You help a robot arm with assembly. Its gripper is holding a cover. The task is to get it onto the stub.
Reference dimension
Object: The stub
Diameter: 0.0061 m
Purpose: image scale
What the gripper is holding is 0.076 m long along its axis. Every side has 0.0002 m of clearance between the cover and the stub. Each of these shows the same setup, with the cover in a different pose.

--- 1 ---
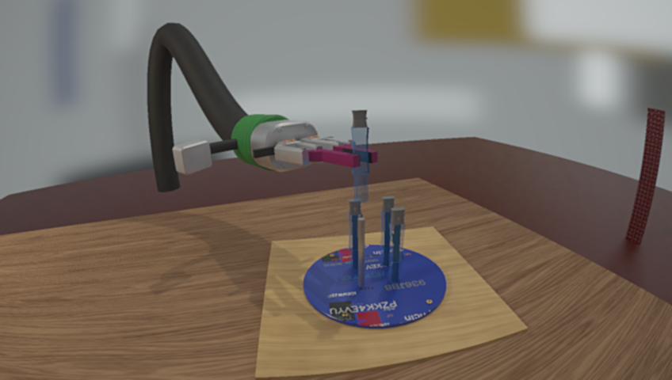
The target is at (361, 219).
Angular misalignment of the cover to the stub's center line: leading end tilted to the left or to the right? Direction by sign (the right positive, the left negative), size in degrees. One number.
0

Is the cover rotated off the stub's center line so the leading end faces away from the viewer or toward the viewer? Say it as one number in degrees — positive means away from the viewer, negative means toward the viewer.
0
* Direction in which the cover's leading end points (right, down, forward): [0.04, 0.95, 0.30]

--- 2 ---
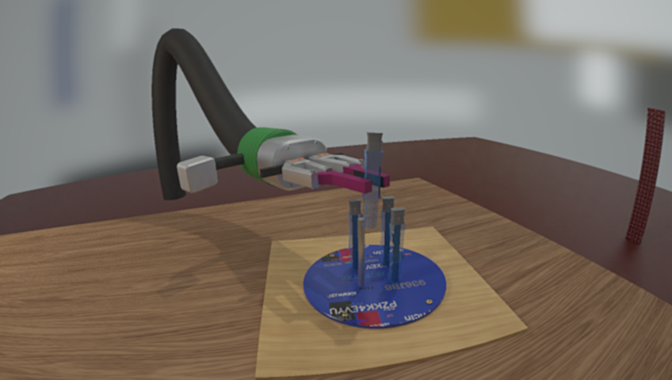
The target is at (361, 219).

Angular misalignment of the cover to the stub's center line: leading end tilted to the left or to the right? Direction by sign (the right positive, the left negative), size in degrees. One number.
-3

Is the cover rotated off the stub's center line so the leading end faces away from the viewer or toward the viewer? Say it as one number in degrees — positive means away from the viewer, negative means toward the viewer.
-2
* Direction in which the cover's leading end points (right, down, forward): [-0.03, 0.96, 0.27]

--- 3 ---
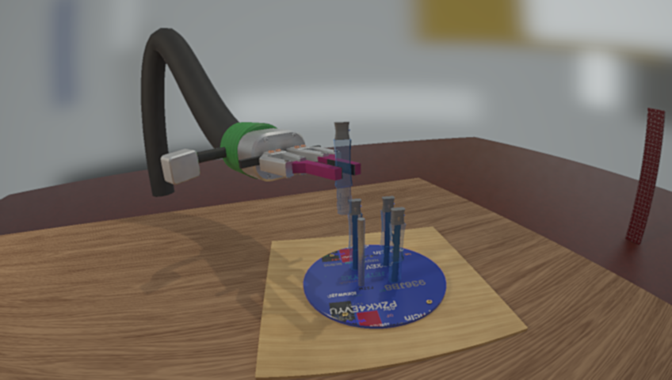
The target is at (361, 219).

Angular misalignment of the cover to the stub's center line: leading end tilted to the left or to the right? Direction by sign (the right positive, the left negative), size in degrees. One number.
0

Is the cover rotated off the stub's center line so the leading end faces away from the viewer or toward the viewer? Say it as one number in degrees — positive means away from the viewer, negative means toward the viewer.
0
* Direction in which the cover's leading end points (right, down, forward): [0.04, 0.95, 0.30]

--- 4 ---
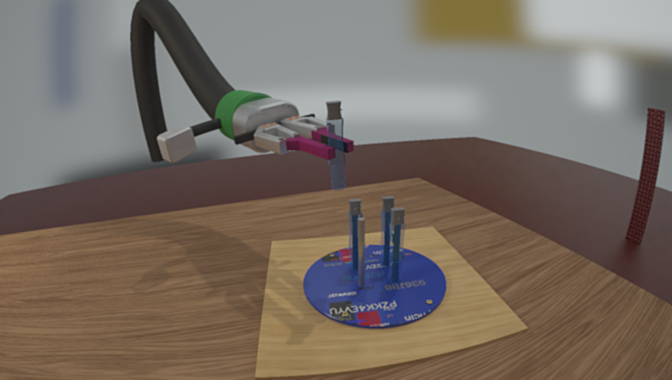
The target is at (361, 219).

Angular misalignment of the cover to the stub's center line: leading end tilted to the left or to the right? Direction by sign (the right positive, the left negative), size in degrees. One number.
1

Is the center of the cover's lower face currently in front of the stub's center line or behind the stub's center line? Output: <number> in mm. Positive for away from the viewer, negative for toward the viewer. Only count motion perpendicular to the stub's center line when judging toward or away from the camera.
10.8

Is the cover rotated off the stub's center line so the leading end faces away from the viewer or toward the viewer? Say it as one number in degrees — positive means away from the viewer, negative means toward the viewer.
11
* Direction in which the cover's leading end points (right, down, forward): [0.06, 0.88, 0.48]

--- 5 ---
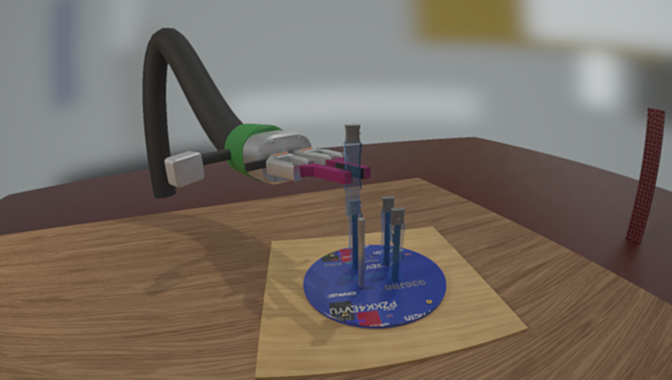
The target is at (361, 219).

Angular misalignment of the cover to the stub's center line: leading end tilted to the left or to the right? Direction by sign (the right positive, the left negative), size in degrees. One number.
-1

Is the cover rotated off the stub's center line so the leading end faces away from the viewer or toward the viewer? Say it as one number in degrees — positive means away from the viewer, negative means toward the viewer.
4
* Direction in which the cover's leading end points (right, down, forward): [0.02, 0.93, 0.36]

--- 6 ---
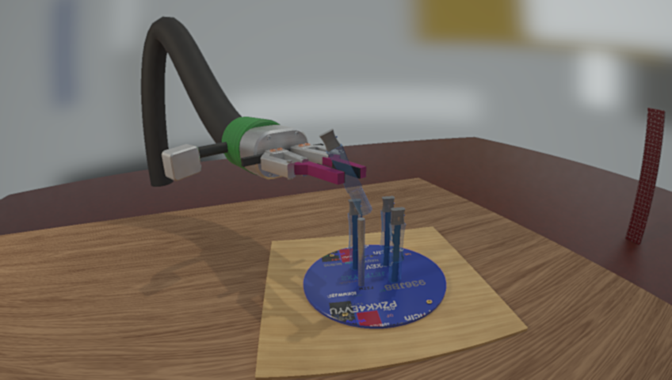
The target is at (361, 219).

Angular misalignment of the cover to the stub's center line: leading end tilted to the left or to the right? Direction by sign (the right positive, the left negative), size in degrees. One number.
23

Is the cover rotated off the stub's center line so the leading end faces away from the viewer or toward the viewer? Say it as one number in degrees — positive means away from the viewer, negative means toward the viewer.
7
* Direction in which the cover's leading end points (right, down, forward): [0.44, 0.83, 0.35]

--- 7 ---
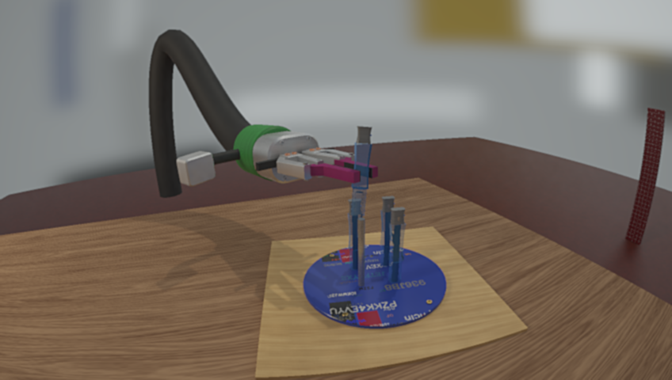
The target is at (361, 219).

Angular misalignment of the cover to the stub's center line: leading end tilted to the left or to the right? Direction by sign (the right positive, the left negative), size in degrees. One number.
-5

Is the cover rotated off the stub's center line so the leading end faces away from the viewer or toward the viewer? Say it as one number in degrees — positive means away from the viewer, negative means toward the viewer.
-5
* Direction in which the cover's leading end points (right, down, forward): [-0.06, 0.97, 0.22]

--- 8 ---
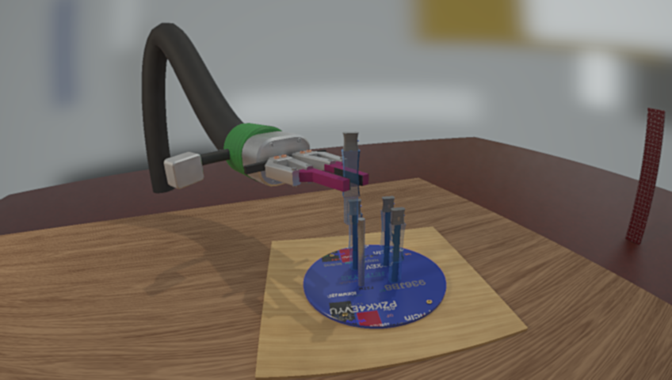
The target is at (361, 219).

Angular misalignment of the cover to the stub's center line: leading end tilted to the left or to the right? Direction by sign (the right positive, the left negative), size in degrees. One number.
-1

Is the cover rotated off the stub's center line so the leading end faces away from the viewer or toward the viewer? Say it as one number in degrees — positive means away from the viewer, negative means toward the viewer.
2
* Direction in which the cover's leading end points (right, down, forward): [0.02, 0.94, 0.33]
